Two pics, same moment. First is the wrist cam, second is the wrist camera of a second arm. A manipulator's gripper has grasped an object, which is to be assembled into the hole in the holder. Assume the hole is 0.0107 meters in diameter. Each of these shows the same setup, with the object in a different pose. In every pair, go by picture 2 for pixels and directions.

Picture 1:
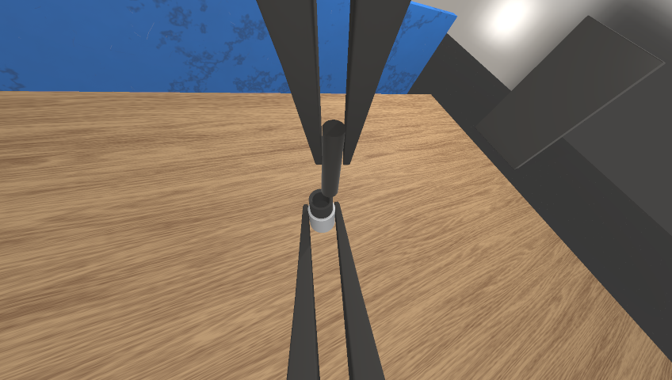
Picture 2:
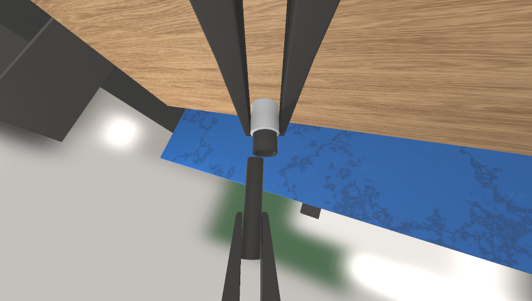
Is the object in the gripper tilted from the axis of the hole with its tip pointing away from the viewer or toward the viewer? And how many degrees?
1° away
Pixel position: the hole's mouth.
(265, 153)
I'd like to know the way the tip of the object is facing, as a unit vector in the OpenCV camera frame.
[0.03, -0.93, 0.37]

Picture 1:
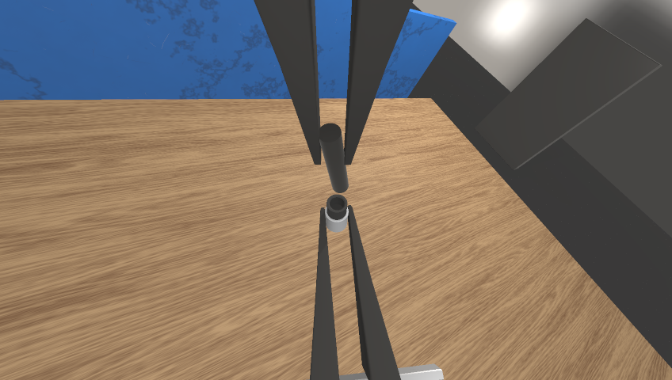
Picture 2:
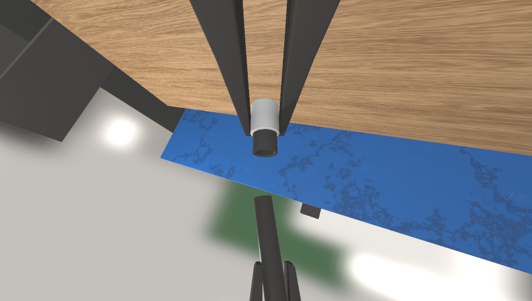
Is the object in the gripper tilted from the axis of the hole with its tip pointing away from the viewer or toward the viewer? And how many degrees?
6° away
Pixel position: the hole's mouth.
(265, 153)
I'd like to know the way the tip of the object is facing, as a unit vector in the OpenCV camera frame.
[-0.14, -0.88, 0.45]
